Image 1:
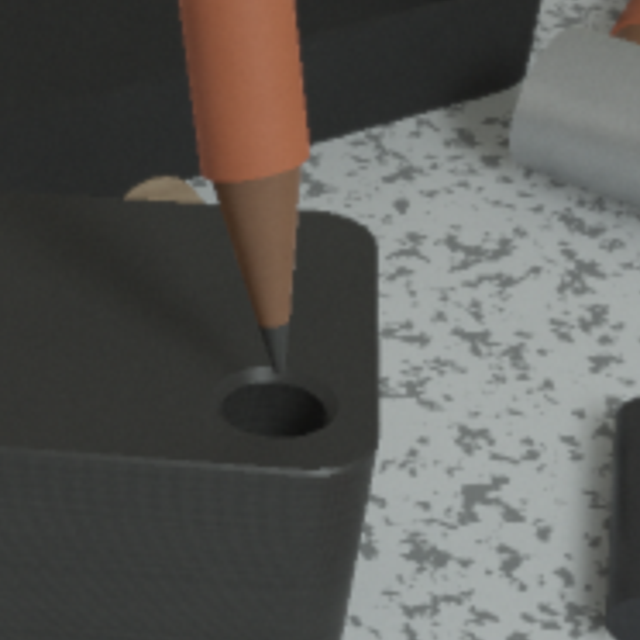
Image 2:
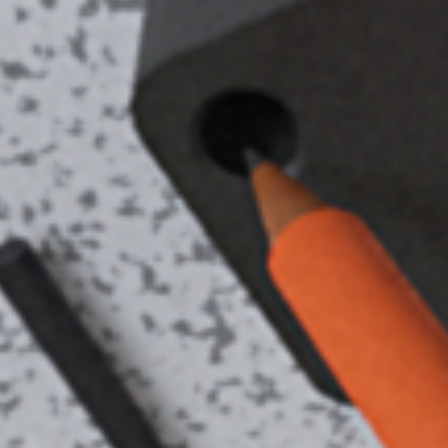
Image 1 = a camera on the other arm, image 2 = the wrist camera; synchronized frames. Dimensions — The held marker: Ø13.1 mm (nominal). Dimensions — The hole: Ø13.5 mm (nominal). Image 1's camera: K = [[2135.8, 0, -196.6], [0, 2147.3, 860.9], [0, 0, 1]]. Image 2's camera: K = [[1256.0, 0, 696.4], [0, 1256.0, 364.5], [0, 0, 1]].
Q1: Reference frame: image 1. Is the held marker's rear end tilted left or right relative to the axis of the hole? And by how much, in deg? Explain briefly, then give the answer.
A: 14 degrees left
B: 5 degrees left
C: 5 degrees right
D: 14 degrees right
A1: Leading end at (279, 371)
30 mm back along its center line: (251, 134)
If it were straight, that would be at (310, 151)
The difference has a component of 61.8 px left
At about 8.5 px/mm, that's 61.8 / 8.5 = 7.3 mm
Its rear end leans asin(7.3 / 30) = 14° that way, so its leading end points right
Answer: A
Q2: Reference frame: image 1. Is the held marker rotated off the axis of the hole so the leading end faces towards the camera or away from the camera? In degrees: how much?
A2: towards, 12 degrees
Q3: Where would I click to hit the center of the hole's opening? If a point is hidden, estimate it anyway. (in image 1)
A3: (274, 401)
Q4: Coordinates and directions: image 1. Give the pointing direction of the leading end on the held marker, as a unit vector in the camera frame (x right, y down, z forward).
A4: [0.22, 0.84, 0.49]
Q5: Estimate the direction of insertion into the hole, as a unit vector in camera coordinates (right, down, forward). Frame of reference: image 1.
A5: [0.03, 0.70, 0.71]
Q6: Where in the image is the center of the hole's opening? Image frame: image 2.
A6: (250, 139)
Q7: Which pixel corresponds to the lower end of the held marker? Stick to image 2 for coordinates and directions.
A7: (250, 152)
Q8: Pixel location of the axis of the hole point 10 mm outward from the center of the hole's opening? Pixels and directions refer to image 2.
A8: (251, 170)
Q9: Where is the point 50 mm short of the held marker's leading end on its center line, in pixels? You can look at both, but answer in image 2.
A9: (398, 364)
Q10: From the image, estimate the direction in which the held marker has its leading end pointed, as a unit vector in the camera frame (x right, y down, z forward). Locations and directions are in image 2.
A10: [-0.55, -0.59, 0.59]
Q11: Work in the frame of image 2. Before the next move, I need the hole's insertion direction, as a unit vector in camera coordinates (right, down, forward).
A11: [-0.29, -0.56, 0.78]
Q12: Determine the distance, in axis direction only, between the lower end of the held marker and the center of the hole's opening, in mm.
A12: 4.6 mm
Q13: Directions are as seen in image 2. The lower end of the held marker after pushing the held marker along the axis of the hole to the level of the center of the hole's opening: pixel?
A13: (249, 138)
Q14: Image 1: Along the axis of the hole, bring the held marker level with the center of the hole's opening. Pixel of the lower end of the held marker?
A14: (275, 402)
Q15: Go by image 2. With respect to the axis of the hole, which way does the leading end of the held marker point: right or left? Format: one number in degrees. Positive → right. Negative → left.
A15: -18
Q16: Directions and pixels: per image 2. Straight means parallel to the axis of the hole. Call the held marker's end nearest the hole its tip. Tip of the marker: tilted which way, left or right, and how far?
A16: 18° to the left
